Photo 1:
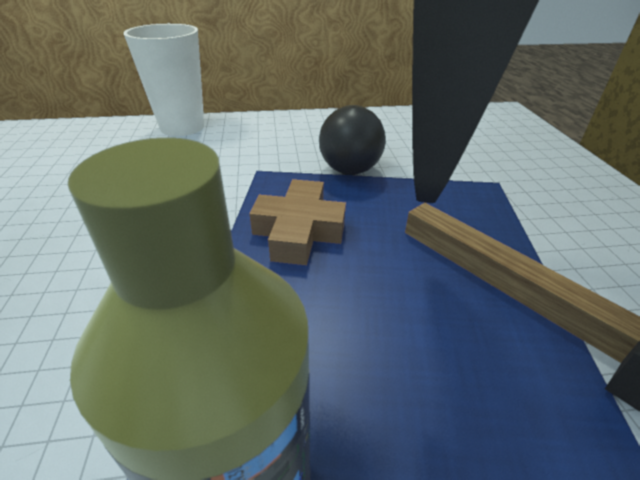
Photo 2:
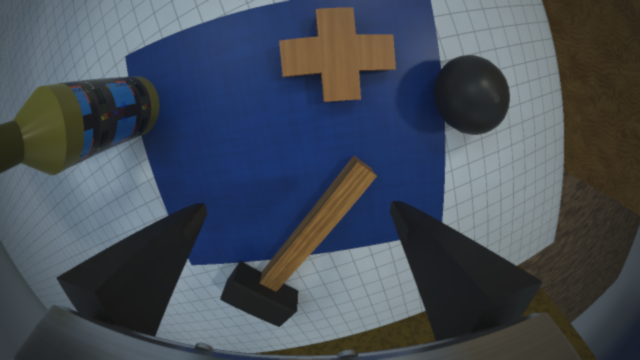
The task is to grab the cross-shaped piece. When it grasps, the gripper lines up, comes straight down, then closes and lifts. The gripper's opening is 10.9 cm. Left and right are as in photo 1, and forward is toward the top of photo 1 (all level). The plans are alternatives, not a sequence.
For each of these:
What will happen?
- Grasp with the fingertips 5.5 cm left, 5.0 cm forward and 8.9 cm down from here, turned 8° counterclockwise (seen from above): It's held firmly, and lifts cleanly.
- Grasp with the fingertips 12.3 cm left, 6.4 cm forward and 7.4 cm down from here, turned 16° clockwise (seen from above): The fingers miss it, and close on air.
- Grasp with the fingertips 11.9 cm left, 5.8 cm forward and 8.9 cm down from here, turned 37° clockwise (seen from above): A finger hits the cross-shaped piece on the way in.
